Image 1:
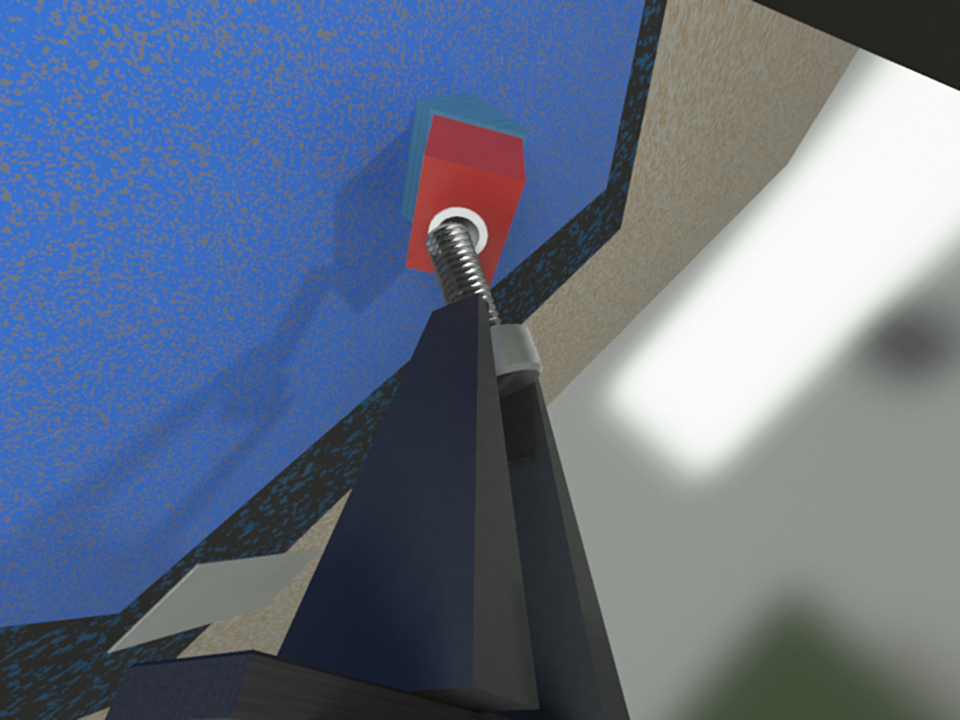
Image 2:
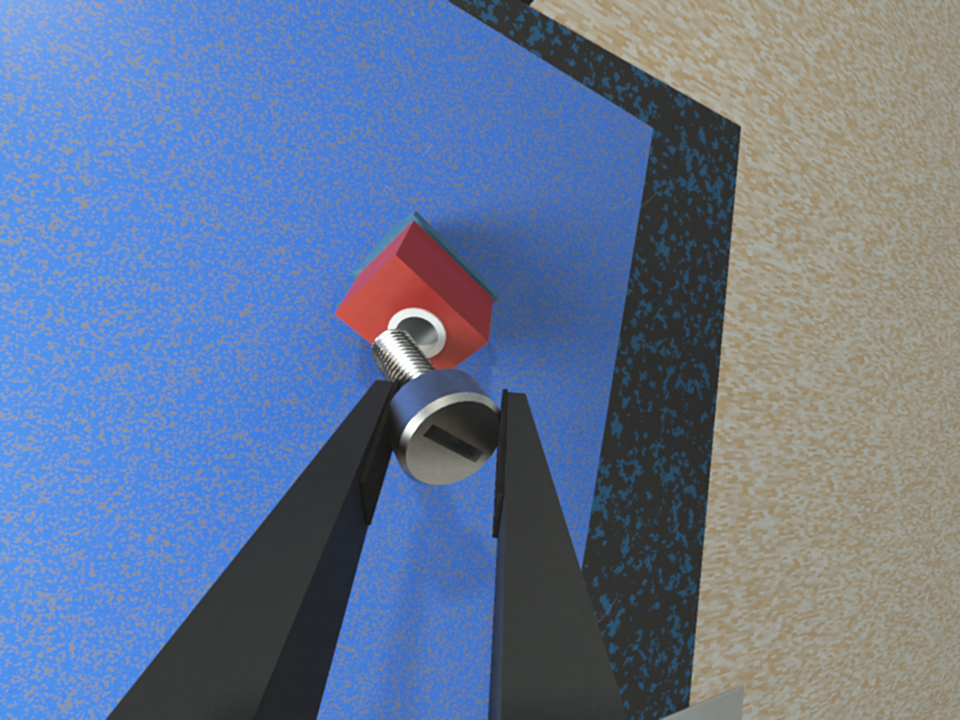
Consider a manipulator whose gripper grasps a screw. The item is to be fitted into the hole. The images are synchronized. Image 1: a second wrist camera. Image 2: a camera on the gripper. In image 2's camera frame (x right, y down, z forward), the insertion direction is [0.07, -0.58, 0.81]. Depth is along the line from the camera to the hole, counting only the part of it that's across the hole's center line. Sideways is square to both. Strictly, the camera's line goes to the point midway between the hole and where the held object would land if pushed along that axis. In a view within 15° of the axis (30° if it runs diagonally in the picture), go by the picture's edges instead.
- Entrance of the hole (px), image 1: [457, 235]
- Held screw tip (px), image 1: [446, 235]
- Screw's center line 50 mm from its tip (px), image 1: [490, 364]
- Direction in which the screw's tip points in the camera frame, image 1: [-0.30, -0.90, 0.31]
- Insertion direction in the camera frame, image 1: [0.03, -0.74, 0.67]
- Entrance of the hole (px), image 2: [416, 335]
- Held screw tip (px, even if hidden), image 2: [392, 347]
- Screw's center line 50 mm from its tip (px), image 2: [444, 427]
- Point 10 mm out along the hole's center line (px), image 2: [411, 350]
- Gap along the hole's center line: 9.8 mm
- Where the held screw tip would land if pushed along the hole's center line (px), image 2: [398, 333]
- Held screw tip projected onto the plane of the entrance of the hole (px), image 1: [448, 220]
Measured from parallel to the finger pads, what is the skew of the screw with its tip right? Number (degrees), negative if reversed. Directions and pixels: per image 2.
-29
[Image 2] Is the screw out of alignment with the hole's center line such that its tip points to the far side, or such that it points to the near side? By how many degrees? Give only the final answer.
Far side, 16°
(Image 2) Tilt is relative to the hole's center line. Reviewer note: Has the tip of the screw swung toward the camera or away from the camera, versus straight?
The tip has swung 16° away from the camera.
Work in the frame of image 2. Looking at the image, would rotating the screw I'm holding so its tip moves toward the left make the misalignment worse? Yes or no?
Yes
